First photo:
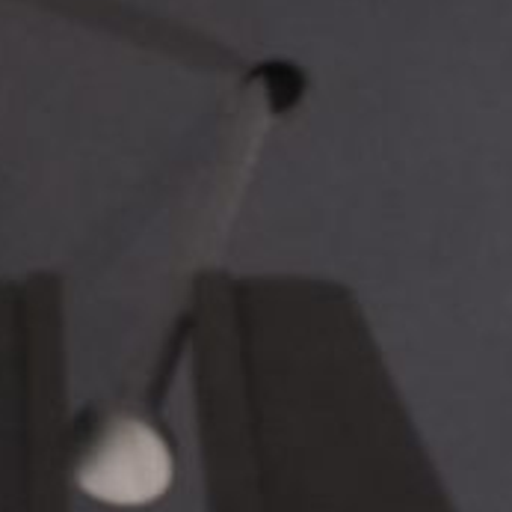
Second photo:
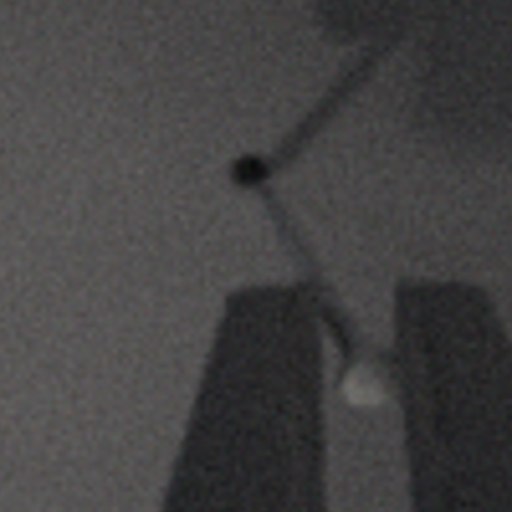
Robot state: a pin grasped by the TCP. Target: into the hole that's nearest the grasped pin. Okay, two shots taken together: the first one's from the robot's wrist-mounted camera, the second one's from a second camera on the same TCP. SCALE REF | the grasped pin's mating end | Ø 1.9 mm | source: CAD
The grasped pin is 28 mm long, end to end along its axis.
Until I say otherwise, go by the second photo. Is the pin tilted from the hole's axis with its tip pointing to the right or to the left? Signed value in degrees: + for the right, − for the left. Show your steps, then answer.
Tip at (259, 185)
20 mm back along its center line: (335, 315)
If it were straight, that would be at (254, 332)
The difference has a component of 80.9 px to the right
At about 14.39 px/mm, that's 80.9 / 14.39 = 5.6 mm
Its tail end leans asin(5.6 / 20) = 16° that way, so its tip points to the left
Answer: -16
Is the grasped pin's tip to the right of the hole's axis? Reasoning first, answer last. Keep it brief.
Tip at (259, 185), hole at (250, 173)
Gap along the axis ≈ 0.2 mm
Pushed straight in, it lands at (259, 183)
Its miss has a component of 9.5 px to the right
Scale that way ≈ 12.23 px/mm
Offset = 9.5 / 12.23 = 0.8 mm
Answer: yes
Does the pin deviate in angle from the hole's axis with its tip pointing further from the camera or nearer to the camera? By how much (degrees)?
further, 3°
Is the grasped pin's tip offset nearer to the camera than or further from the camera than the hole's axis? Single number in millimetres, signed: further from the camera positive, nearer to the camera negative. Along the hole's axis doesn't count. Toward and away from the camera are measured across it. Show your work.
The second photo: tip at (259, 185), hole at (250, 173)
The first photo: tip at (261, 76), hole at (275, 92)
Let g be the gap along the axis, d the offset away from the second photo's camera, and s the offset to the right in the second photo
s ≈ 0.8 mm
In the second photo it looks 0.9 mm out along the axis: 0.51 g + 0.86 d - 0.01 s = 0.9
In the first photo it looks -0.9 mm out along the axis: 0.5 g - 0.83 d - 0.23 s = -0.9
Solving: g = 0.2 mm, d = 1.0 mm
Answer: 1.0
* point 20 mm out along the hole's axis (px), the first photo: (325, 341)
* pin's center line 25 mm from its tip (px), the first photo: (135, 408)
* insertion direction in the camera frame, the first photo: [-0.01, -0.41, 0.91]
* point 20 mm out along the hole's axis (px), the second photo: (243, 319)
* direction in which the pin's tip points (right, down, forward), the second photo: [-0.29, -0.37, 0.88]
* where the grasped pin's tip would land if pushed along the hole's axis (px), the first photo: (261, 75)
